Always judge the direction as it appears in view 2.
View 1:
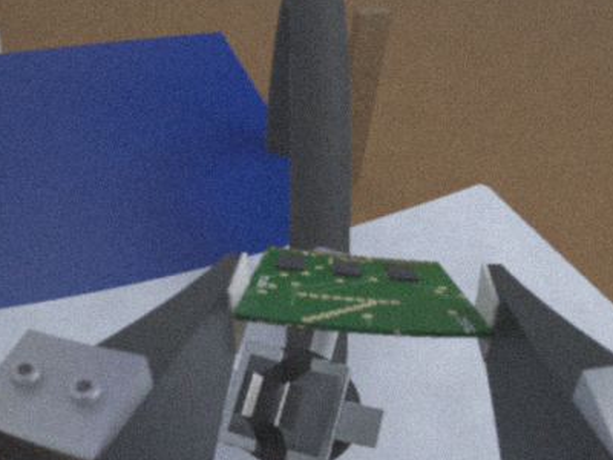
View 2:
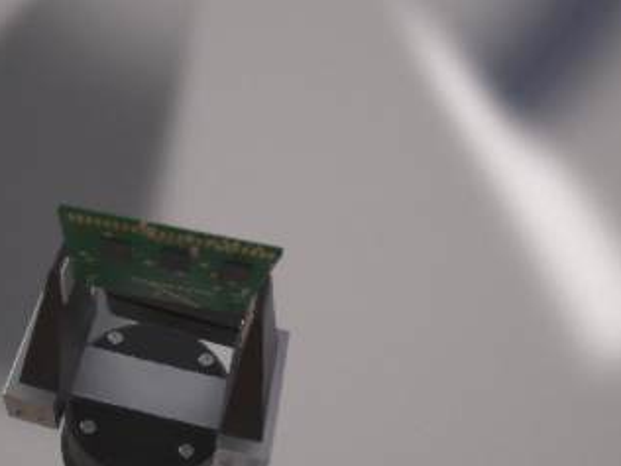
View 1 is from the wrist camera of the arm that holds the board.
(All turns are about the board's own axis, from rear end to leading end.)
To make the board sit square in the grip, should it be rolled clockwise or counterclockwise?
clockwise
